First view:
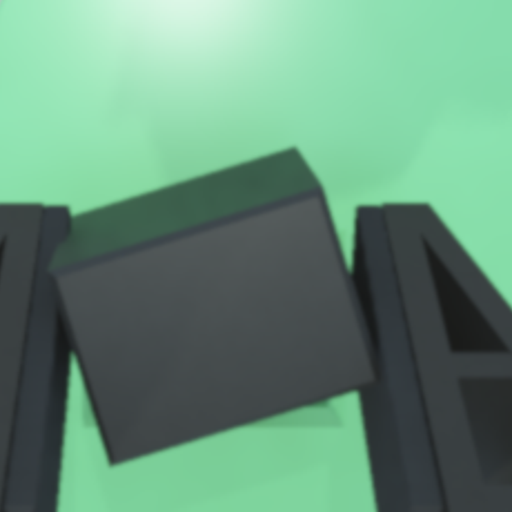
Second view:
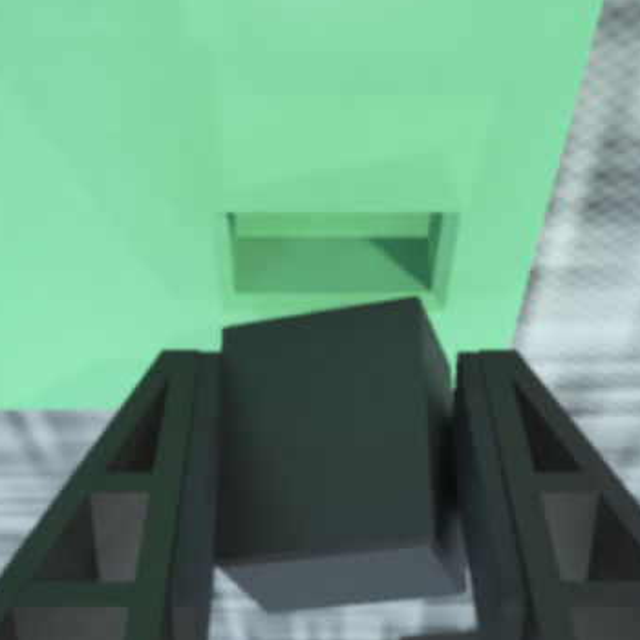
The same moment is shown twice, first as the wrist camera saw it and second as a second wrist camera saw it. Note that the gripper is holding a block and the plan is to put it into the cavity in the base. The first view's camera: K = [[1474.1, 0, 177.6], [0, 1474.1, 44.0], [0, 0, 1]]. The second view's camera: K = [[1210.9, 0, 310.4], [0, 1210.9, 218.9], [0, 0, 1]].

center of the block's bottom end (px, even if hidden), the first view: (208, 259)
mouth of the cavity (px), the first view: (213, 328)
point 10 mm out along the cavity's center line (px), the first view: (216, 354)
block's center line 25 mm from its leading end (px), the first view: (215, 320)
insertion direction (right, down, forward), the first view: [0.00, -0.05, 1.00]
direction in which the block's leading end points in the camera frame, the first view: [0.00, -0.05, 1.00]
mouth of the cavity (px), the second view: (334, 264)
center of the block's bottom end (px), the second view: (339, 342)
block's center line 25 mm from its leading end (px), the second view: (342, 556)
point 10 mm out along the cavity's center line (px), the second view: (335, 343)
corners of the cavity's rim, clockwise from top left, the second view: (225, 220), (445, 220), (432, 304), (234, 304)
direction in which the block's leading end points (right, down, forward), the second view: [0.00, -0.82, 0.58]
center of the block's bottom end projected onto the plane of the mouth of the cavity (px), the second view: (338, 302)
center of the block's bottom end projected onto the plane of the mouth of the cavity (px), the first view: (207, 249)
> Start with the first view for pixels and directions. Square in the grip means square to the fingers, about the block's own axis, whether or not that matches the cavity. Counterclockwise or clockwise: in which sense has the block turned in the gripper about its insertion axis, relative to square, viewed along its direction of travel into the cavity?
Counterclockwise
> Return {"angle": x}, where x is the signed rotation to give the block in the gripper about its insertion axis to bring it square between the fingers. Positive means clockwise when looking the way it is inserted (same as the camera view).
{"angle": 17.3}
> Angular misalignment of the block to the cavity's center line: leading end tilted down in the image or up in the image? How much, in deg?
down, 0.1°
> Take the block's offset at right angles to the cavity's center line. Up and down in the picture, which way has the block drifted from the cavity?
Up
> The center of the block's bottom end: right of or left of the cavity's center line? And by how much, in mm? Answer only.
left, 0.6 mm
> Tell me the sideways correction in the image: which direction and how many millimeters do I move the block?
Right, 0.6 mm
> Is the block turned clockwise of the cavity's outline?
No.
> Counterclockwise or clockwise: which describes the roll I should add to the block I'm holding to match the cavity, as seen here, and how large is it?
Clockwise, 17.3°.
